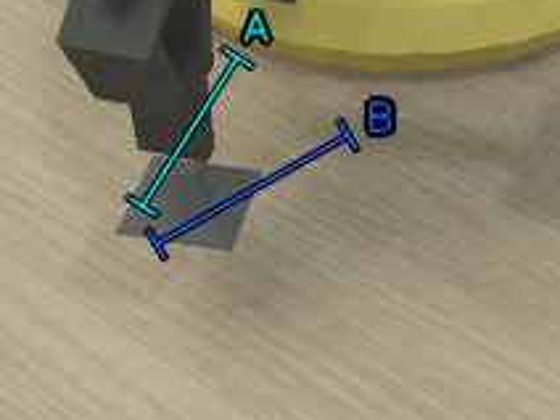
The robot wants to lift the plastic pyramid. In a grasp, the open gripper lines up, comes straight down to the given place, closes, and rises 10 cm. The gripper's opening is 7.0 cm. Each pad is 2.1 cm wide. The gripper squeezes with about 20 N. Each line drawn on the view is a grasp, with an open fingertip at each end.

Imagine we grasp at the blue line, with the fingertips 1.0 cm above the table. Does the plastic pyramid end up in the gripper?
No.
